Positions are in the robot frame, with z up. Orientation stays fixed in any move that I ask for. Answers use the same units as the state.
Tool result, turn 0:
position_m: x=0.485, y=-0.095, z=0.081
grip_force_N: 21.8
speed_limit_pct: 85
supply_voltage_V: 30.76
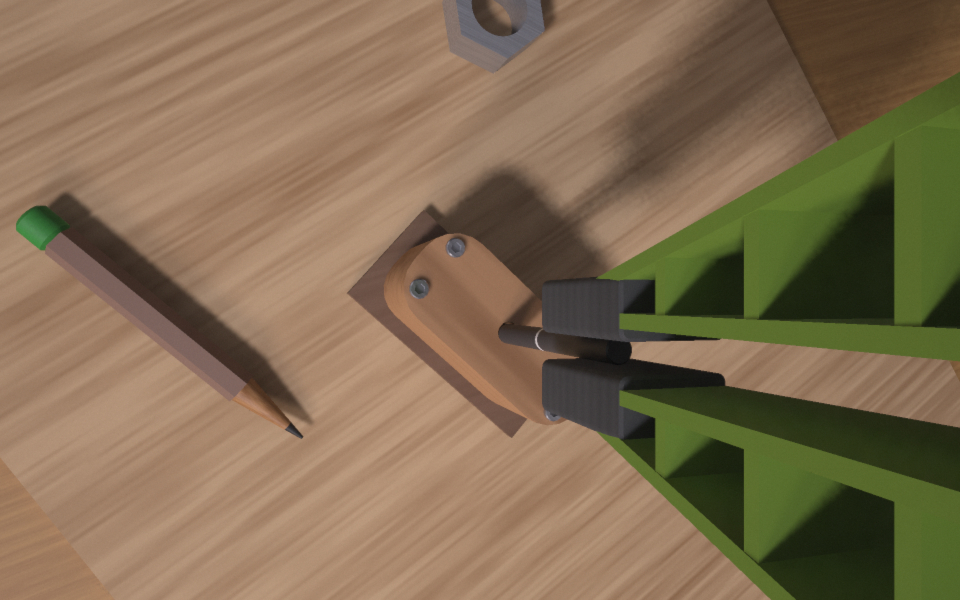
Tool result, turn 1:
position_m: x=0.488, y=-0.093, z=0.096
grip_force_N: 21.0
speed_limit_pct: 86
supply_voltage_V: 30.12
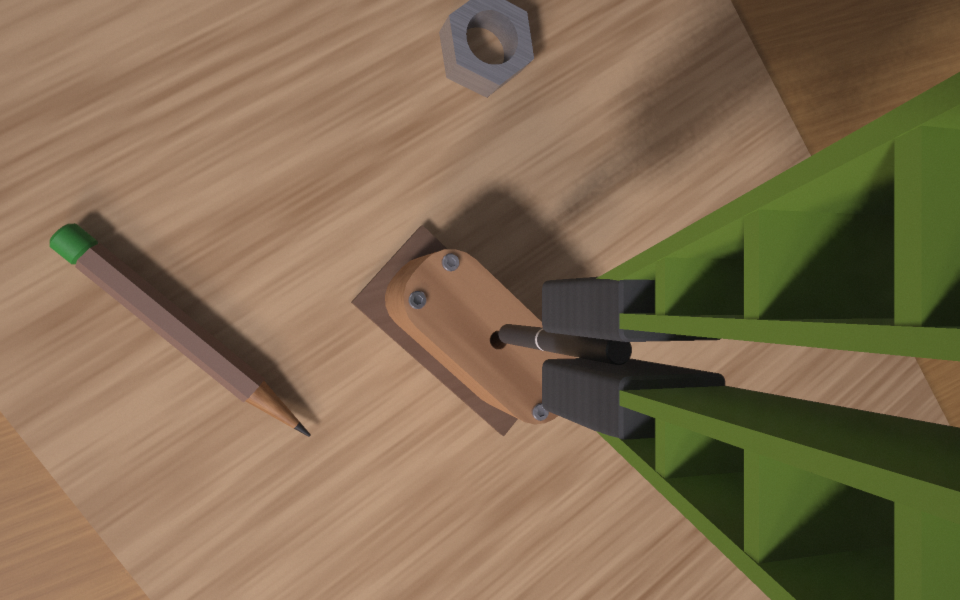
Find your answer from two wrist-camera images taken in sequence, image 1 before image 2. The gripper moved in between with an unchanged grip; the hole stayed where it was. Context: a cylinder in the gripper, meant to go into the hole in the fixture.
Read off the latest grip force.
21.0 N
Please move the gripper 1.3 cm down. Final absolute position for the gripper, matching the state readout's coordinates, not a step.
x=0.488, y=-0.093, z=0.083
